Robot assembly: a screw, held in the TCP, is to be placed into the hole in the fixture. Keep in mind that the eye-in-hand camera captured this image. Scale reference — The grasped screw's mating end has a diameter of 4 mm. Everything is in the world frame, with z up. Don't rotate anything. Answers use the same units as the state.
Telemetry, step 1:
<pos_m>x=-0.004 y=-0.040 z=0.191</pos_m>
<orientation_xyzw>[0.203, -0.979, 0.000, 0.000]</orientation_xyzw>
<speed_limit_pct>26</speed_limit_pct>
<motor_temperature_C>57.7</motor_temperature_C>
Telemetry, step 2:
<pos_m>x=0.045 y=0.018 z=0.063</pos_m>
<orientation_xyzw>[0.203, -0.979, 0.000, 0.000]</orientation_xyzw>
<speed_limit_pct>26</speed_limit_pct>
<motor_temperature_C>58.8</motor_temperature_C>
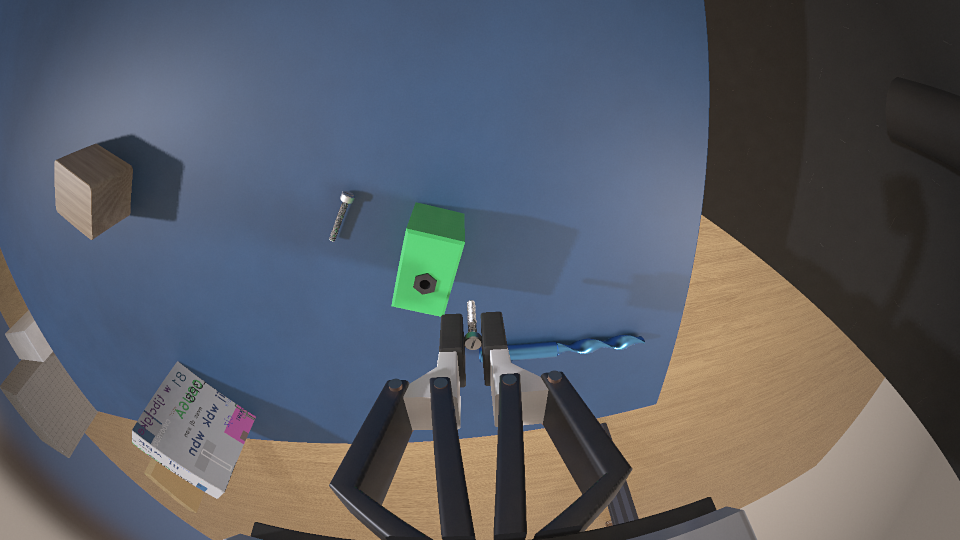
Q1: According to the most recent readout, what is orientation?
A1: [0.203, -0.979, 0.000, 0.000]
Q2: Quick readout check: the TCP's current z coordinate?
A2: 0.063 m
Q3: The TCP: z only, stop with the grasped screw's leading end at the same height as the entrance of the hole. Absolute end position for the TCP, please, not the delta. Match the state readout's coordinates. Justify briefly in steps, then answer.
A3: Now at x=0.045 y=0.018 z=0.063
Move by x=0.000 y=0.000 z=-0.001
x: 0.045 + 0.000 = 0.045
y: 0.018 + 0.000 = 0.018
z: 0.063 - 0.001 = 0.062
Final answer: x=0.045 y=0.018 z=0.062
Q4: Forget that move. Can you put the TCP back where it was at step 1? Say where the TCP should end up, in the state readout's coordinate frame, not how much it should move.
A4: x=-0.004 y=-0.040 z=0.191
